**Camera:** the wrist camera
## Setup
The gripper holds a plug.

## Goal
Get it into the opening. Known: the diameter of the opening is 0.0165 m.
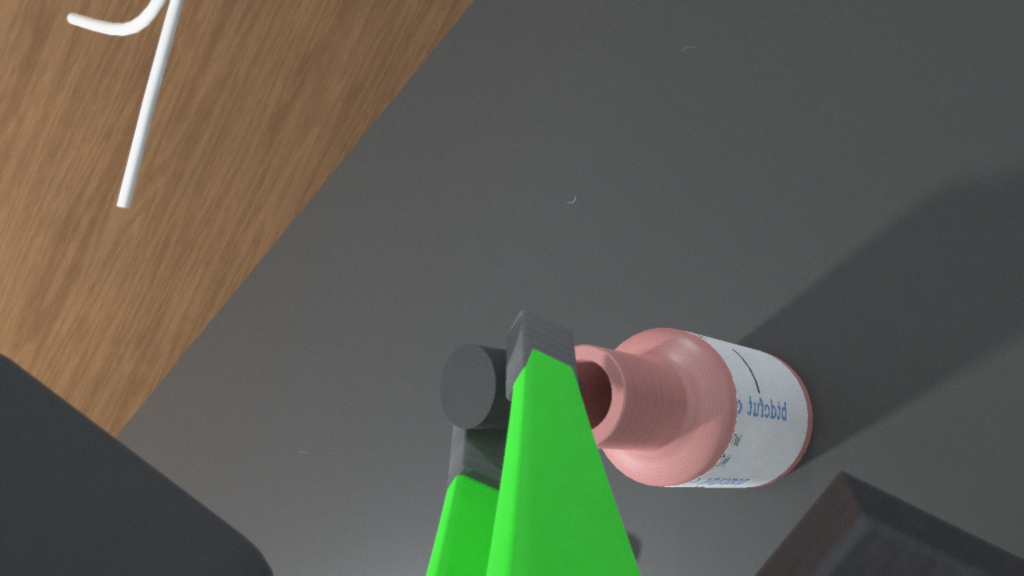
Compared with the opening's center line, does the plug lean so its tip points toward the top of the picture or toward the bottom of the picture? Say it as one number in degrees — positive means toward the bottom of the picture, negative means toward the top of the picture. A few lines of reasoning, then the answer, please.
Tip at (562, 393)
20 mm back along its center line: (494, 388)
If it were straight, that would be at (505, 385)
The difference has a component of 4.3 px toward the bottom of the picture
At about 4.93 px/mm, that's 4.3 / 4.93 = 0.9 mm
Its tail end leans asin(0.9 / 20) = 3° that way, so its tip points toward the top of the picture
Answer: -3
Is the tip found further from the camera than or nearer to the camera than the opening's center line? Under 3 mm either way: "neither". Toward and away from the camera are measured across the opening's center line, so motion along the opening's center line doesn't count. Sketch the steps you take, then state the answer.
Tip at (562, 393), opening at (581, 395)
Gap along the axis ≈ 8.9 mm
Pushed straight in, it lands at (584, 396)
Its miss has a component of 3.6 px nearer to the camera
Scale that way ≈ 3.68 px/mm
Offset = 3.6 / 3.68 = 1.0 mm
Answer: neither
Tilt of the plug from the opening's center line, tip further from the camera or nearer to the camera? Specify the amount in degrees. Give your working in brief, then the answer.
Tip at (562, 393)
20 mm back along its center line: (494, 388)
If it were straight, that would be at (505, 385)
The difference has a component of 11.3 px further from the camera
At about 3.82 px/mm, that's 11.3 / 3.82 = 3.0 mm
Its tail end leans asin(3.0 / 20) = 9° that way, so its tip points nearer to the camera
Answer: 9 degrees nearer
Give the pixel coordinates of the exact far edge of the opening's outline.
(551, 391)
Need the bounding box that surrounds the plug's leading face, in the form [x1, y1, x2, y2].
[541, 364, 583, 421]
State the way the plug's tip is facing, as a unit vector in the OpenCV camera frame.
[0.73, 0.12, 0.68]
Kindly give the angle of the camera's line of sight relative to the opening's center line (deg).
34
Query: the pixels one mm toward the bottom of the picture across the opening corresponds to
4.4
